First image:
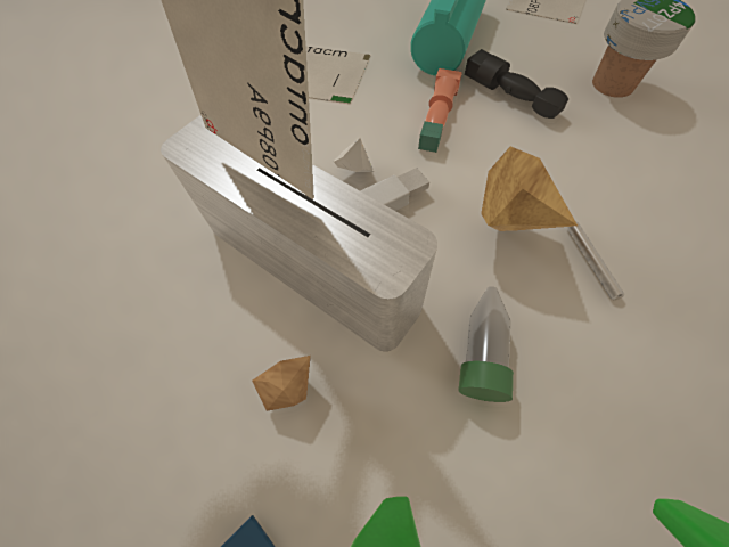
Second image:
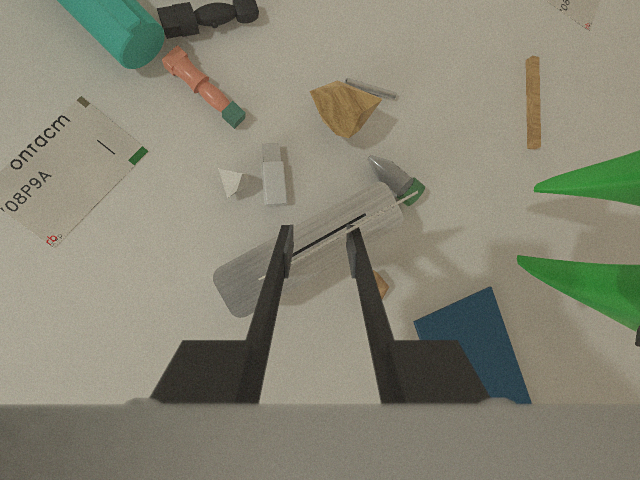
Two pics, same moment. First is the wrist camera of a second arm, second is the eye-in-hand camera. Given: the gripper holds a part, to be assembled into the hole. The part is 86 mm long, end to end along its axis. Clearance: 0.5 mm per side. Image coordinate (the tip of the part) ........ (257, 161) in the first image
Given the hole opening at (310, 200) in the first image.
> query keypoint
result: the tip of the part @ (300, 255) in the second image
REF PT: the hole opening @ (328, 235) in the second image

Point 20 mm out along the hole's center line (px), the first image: (300, 160)
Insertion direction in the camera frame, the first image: [0.03, 0.48, 0.88]
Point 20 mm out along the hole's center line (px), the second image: (338, 232)
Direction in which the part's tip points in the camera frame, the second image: [-0.28, 0.16, 0.95]
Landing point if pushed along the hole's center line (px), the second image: (298, 256)
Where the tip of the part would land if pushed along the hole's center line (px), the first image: (263, 177)

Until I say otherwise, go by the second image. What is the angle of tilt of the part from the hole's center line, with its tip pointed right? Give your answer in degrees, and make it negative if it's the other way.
-2

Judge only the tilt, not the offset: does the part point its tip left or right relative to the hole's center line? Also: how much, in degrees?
Left, 2°

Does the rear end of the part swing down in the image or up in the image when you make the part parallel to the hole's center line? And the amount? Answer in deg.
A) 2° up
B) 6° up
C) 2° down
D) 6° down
D

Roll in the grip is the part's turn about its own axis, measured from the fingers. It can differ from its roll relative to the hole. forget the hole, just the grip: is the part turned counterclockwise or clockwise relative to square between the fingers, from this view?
counterclockwise

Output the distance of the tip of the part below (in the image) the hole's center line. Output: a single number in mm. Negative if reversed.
+13

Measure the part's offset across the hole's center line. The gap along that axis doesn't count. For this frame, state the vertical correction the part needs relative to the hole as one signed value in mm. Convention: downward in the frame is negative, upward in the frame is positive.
+13 mm

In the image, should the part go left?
No

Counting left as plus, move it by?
-18 mm
